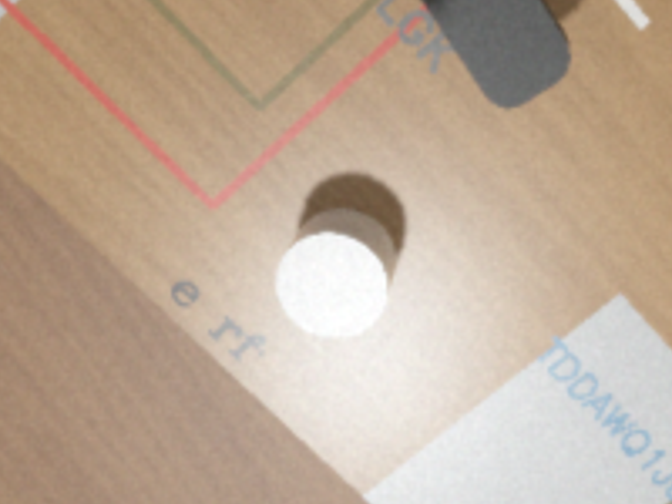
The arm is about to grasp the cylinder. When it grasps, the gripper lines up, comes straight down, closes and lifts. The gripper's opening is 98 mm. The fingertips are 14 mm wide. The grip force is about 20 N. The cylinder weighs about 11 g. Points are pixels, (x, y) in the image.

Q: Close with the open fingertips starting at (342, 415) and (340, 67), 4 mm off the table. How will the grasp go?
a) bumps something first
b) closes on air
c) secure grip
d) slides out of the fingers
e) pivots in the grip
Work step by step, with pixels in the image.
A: Way in: clear.
The fingers overlap it by 17 mm from their tips.
Width at the pads: 27 mm
Once gripped, the pads press on it head-on.
Weight: about 11 g
Center of mass: (338, 272), 0 mm horizontally from the middle of where it's gripped
The pads can hold that.
Answer: c
